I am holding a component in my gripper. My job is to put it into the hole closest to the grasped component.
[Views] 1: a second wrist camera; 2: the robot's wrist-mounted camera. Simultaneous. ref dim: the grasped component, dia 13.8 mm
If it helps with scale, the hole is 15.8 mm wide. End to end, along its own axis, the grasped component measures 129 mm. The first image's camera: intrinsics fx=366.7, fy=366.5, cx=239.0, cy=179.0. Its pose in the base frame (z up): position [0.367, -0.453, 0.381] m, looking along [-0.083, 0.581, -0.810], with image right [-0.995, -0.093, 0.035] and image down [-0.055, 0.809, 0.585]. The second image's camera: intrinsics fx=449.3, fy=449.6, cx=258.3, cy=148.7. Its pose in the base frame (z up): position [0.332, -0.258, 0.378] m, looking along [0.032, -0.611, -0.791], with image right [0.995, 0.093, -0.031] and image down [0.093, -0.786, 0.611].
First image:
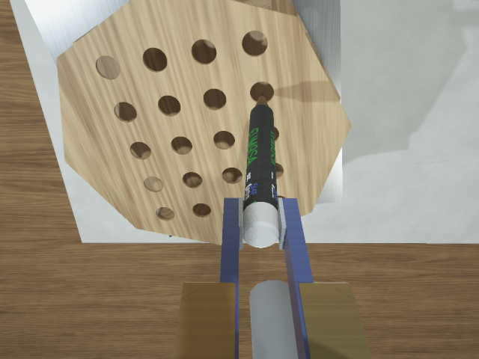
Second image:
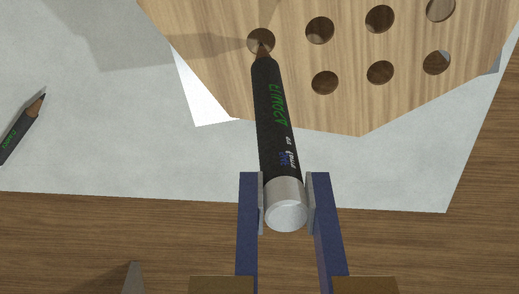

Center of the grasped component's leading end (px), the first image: (262, 93)
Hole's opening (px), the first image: (261, 92)
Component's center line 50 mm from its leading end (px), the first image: (261, 131)
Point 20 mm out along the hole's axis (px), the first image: (261, 106)
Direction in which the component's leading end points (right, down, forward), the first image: [0.05, -0.60, 0.80]
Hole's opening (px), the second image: (260, 42)
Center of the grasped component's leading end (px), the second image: (261, 43)
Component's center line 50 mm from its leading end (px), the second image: (268, 89)
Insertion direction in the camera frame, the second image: [-0.06, -0.60, 0.80]
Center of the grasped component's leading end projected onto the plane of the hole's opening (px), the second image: (260, 42)
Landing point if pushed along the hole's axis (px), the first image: (262, 92)

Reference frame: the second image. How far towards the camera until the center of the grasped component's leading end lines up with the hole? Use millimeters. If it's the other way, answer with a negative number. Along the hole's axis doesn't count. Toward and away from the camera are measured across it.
+0.1

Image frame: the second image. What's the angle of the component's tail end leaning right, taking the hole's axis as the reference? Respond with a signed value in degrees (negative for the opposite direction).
+0.1

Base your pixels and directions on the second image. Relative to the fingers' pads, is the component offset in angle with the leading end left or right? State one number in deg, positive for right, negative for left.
-3.2
